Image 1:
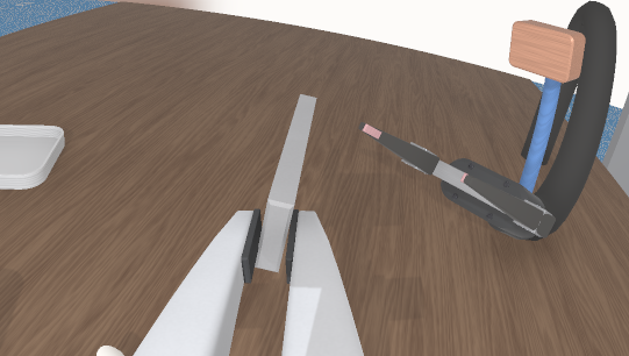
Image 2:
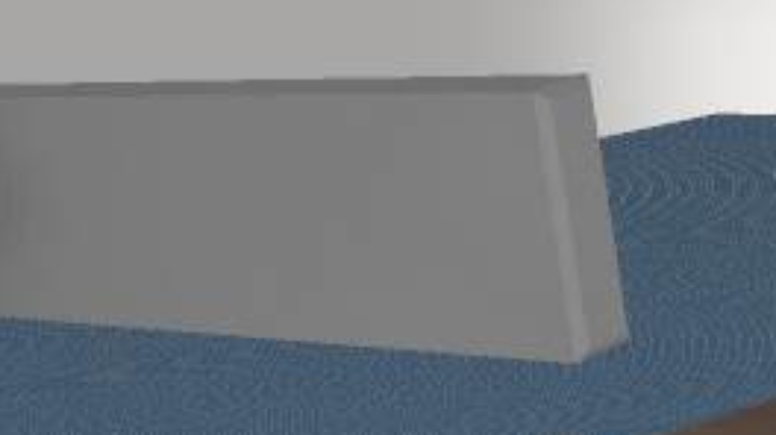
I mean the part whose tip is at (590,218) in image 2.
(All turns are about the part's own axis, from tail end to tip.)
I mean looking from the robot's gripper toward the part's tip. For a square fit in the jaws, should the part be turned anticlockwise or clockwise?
anticlockwise
